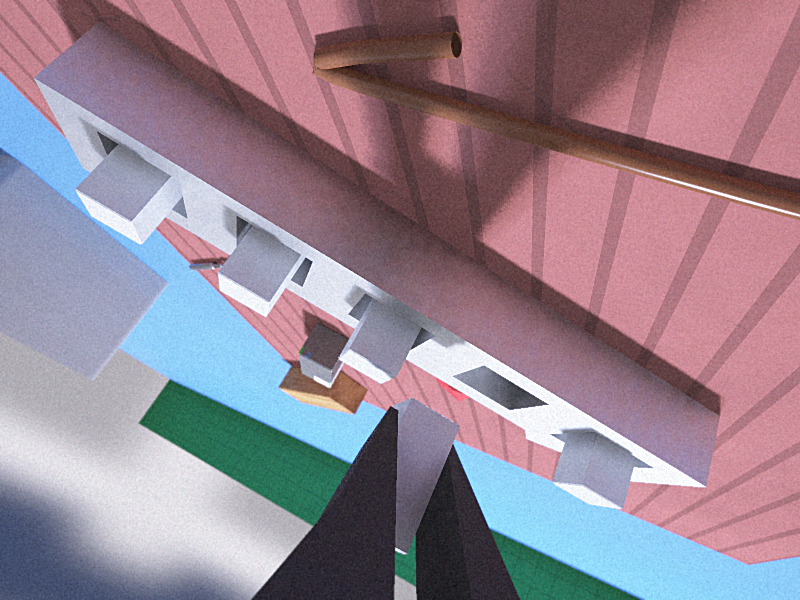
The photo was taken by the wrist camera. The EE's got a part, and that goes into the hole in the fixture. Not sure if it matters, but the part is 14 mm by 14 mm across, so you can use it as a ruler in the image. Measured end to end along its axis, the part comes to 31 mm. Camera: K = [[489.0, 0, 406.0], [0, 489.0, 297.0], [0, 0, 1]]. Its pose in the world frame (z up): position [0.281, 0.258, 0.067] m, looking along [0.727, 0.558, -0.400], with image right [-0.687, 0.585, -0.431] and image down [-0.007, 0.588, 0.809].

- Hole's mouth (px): [497, 389]
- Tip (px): [425, 414]
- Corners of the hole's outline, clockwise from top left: [451, 376], [484, 365], [549, 404], [509, 410]
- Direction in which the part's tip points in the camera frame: [0.43, -0.79, 0.44]
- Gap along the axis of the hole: 18 mm
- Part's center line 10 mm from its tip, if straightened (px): [408, 451]
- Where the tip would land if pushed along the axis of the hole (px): [453, 353]
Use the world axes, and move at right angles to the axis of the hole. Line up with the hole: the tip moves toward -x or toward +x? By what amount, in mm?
4 mm -x
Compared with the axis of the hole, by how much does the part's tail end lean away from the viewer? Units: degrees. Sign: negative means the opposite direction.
-3
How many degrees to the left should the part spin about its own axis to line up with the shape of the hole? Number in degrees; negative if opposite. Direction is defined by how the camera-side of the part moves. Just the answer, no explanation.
0
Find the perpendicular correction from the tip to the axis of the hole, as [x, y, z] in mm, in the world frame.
[-3.5, 18.8, 0.0]
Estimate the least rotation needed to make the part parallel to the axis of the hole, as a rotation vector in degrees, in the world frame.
[-2, 2, 0]
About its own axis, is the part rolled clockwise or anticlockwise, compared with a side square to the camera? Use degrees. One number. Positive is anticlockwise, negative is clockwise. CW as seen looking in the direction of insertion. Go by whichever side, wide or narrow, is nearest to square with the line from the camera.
-17
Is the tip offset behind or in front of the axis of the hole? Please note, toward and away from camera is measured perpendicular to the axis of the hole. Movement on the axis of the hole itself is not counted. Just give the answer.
In front
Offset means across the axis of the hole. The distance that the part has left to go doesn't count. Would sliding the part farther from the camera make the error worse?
No
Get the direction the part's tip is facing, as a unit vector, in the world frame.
[0.04, 0.03, -1.00]
